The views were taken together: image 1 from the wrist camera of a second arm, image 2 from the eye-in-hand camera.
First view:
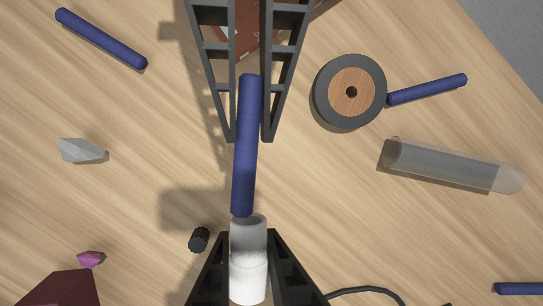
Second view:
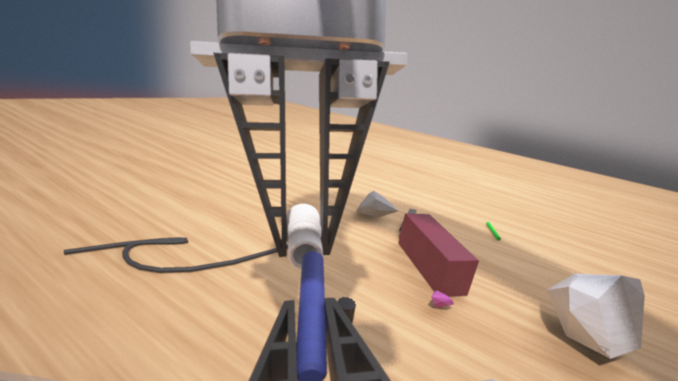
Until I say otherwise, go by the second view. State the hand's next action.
Tilt the gripped object's rear end 5 degrees right, pivoting on its tip. Shift the gripped object 3.2 mm left. Then slide it straight in.
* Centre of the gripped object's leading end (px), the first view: [241, 214]
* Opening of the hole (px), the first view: [248, 218]
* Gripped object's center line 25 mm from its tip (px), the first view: [245, 159]
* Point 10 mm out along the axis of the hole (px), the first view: [248, 197]
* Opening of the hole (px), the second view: [305, 255]
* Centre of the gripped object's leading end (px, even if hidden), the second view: [312, 258]
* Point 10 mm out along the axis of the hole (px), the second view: [306, 269]
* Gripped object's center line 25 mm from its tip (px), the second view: [312, 296]
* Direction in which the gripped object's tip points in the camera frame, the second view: [-0.07, -0.41, 0.91]
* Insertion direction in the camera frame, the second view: [-0.15, -0.41, 0.90]
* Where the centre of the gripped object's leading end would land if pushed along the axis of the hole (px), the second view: [312, 256]
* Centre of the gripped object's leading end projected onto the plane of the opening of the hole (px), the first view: [241, 218]
